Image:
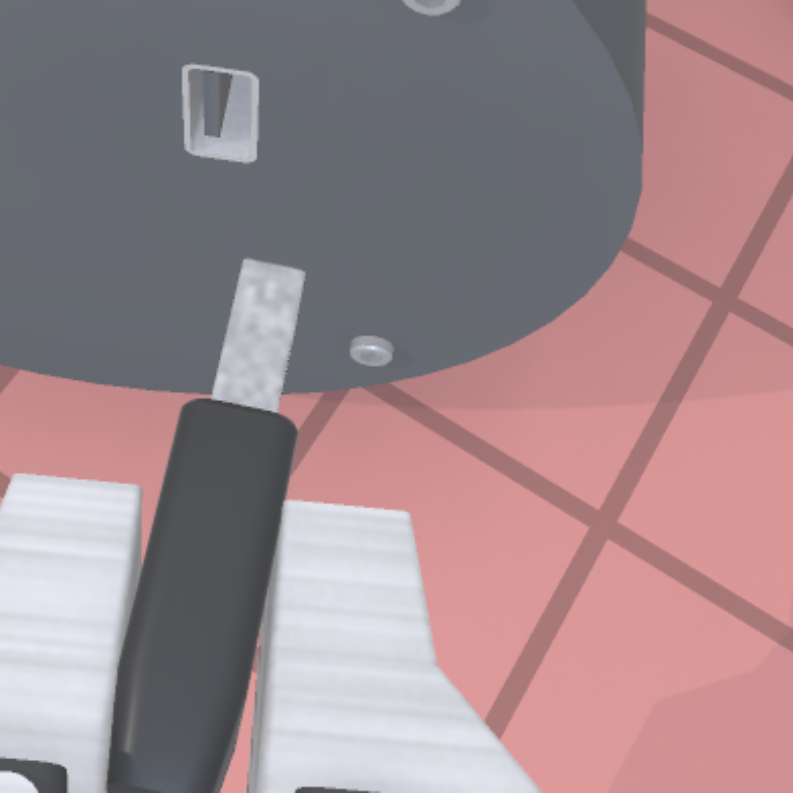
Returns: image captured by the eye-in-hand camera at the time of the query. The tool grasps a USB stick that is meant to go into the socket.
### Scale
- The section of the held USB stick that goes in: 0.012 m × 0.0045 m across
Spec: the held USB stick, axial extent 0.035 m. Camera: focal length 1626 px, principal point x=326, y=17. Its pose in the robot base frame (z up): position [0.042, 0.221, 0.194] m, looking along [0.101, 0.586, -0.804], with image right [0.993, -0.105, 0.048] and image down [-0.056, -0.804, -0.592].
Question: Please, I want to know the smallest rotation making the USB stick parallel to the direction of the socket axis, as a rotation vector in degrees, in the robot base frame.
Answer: [0, 0, 2]
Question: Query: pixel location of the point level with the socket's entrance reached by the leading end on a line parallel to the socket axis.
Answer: x=304, y=100
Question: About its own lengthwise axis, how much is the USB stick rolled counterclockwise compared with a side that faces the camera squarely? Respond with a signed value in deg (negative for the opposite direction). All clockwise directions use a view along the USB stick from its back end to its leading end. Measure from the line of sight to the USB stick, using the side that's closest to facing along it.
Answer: 2
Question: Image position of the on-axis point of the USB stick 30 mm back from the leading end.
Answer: x=176, y=724
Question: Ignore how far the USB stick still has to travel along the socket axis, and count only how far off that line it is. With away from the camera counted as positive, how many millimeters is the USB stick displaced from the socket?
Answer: -4.5 mm
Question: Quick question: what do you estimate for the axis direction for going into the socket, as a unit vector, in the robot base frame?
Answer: [0.24, 0.97, 0.00]
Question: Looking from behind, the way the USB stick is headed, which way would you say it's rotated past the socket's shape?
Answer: Clockwise.
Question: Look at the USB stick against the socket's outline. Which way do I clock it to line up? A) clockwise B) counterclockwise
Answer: B
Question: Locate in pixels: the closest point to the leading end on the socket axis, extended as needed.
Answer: x=179, y=309
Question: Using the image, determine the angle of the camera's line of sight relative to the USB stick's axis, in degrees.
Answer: 64°
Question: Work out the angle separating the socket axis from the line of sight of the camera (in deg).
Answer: 58°
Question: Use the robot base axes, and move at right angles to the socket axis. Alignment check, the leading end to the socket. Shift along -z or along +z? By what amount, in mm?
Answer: -z, 3.9 mm
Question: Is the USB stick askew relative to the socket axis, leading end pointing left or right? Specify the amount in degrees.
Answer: Right, 2°
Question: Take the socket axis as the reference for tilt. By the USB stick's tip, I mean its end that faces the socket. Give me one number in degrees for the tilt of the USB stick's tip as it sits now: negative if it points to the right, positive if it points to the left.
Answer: -2°
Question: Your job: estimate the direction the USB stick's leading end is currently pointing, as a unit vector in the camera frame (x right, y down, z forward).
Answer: [0.17, -0.79, 0.59]
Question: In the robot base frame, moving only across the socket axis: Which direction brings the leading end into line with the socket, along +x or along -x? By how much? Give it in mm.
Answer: -x, 6.6 mm
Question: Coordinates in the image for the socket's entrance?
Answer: x=220, y=115
